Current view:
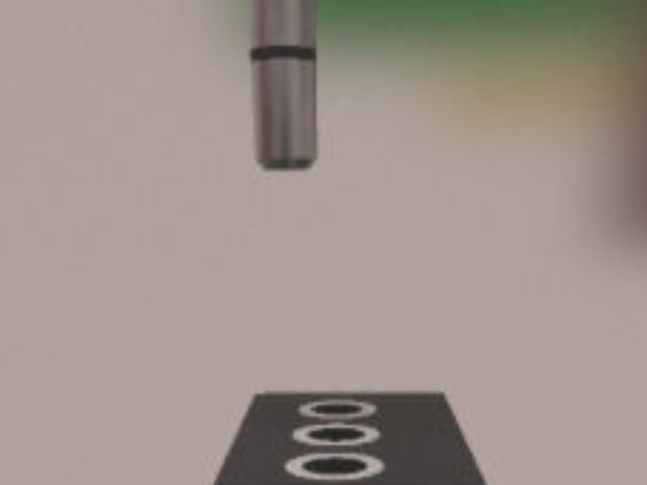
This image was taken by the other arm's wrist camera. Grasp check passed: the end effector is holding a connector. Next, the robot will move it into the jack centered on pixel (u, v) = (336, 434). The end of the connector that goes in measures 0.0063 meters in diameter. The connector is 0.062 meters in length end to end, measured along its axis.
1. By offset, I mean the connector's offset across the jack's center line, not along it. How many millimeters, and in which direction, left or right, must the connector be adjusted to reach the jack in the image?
4.9 mm, right
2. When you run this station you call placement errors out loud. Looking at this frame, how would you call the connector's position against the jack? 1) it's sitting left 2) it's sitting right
1
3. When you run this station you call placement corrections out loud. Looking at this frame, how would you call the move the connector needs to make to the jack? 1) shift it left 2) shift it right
2
